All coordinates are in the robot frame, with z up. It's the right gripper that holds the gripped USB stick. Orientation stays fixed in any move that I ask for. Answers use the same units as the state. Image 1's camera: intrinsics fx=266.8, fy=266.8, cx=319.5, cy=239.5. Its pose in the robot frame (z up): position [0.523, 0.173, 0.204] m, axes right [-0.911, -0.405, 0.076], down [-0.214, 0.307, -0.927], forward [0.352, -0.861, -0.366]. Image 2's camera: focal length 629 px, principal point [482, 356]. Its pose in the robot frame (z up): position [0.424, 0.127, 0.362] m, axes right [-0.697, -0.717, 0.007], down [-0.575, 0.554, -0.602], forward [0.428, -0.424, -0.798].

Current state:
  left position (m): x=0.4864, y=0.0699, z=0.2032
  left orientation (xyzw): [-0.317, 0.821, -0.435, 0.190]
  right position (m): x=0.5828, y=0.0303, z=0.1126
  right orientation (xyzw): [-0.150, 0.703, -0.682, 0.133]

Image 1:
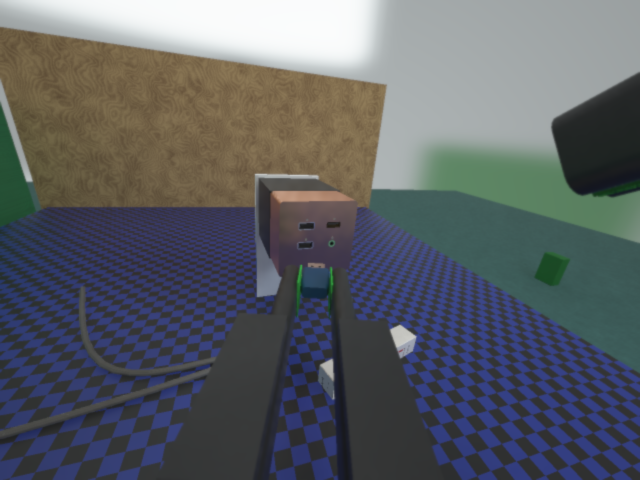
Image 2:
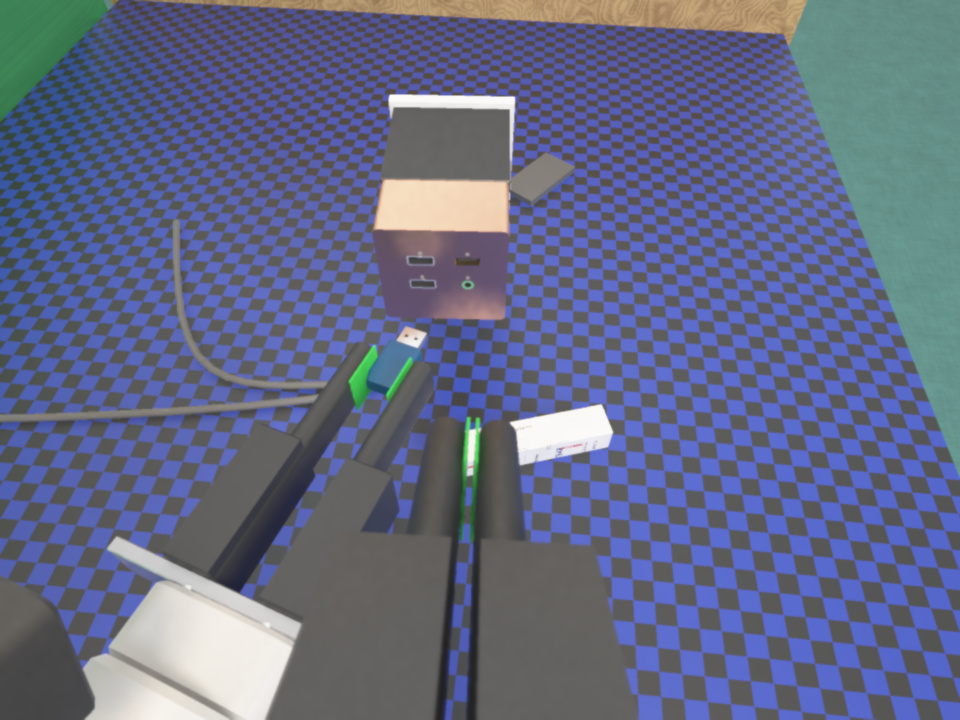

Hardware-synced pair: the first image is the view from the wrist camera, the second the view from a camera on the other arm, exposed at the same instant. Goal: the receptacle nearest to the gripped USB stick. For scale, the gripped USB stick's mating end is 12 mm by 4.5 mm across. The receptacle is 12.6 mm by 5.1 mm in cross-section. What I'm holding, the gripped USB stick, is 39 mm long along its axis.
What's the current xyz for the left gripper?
x=0.4864, y=0.0699, z=0.2032
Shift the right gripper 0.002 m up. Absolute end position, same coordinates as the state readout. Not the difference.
x=0.5828, y=0.0303, z=0.1146
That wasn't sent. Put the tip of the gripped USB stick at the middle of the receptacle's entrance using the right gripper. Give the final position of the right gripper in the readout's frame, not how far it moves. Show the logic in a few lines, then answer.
Now at x=0.5828, y=0.0303, z=0.1126
Move by x=0.0204, y=-0.0223, z=0.0039
x: 0.5828 + 0.0204 = 0.6032
y: 0.0303 - 0.0223 = 0.0080
z: 0.1126 + 0.0039 = 0.1165
Answer: x=0.6032, y=0.0080, z=0.1165
